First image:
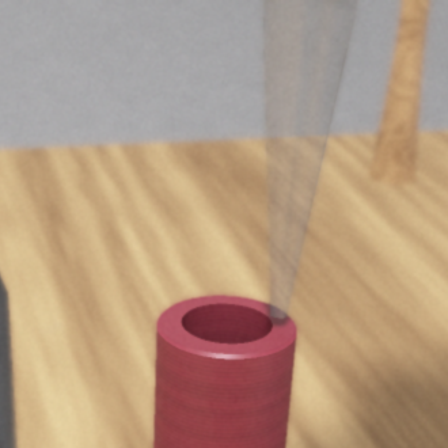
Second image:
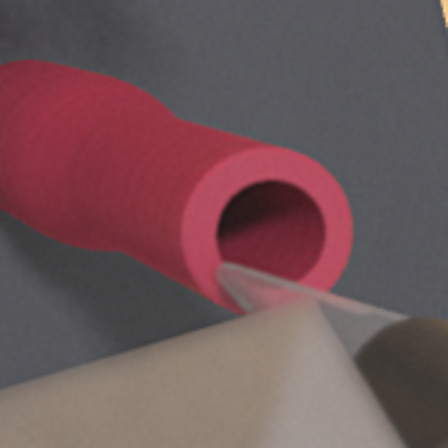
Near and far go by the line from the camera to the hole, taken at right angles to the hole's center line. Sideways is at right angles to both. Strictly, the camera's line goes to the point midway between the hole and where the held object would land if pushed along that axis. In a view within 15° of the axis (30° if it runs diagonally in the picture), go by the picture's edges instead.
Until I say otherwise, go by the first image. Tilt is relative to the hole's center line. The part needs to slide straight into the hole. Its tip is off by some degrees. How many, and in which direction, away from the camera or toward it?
4 degrees, toward the camera.
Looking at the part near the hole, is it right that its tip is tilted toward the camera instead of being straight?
Yes
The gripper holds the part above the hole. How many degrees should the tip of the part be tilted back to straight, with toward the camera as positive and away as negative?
-4°
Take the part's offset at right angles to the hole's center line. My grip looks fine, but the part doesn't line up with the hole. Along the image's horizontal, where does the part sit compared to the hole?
To the right of it.
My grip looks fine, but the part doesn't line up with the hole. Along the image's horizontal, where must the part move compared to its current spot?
To the left of it.
